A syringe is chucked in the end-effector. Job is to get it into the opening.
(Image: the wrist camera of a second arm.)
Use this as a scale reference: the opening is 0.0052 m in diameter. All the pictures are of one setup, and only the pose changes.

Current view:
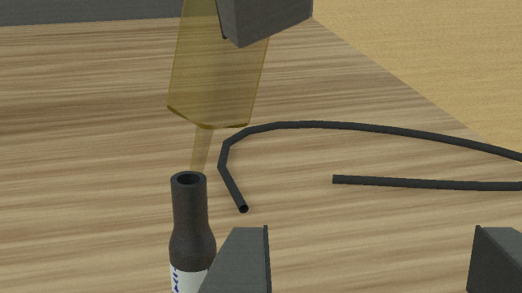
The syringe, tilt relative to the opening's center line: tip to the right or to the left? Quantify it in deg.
14° left
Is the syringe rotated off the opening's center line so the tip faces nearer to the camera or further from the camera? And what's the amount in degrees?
6° nearer
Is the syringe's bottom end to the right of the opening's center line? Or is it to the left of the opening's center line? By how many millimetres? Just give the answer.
1.9 mm right
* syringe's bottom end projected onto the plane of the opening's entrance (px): [196, 176]

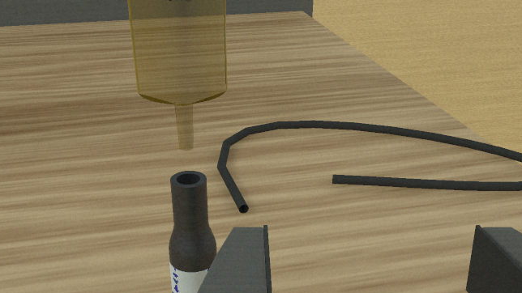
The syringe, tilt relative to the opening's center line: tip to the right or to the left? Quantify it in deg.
0°
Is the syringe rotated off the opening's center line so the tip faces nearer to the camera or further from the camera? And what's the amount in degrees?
0°
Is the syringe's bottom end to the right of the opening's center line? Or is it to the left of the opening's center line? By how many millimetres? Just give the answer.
0.0 mm
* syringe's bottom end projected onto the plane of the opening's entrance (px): [188, 178]

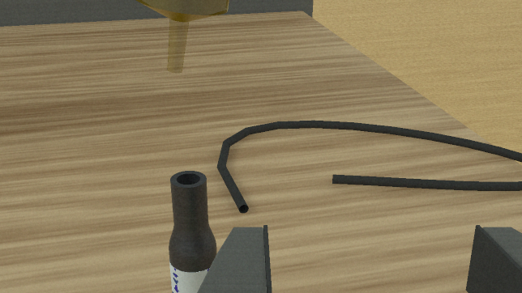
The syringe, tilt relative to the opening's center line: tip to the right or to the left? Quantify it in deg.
9° left
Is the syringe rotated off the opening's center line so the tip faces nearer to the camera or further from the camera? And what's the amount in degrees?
1° nearer
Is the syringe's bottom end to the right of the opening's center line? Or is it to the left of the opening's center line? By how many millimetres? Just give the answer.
1.3 mm left
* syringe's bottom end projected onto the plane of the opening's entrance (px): [181, 173]

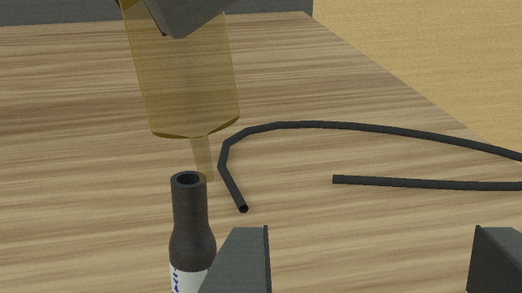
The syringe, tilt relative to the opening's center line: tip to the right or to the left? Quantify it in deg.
8° right
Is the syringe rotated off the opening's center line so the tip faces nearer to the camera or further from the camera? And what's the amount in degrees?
3° nearer
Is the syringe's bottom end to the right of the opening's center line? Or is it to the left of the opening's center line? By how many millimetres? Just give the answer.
3.9 mm right
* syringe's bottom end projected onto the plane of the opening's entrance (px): [207, 192]

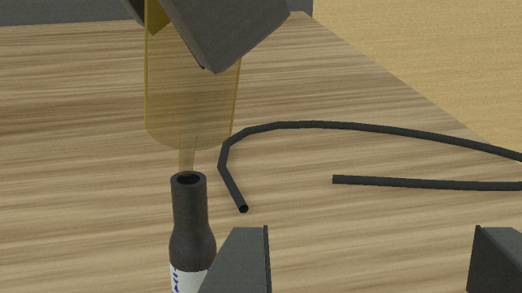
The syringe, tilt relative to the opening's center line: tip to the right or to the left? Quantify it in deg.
6° left
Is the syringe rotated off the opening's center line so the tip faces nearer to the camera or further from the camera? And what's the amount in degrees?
14° further
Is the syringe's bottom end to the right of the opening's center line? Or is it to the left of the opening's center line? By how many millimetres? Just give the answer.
0.5 mm left
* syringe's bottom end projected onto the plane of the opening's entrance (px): [185, 175]
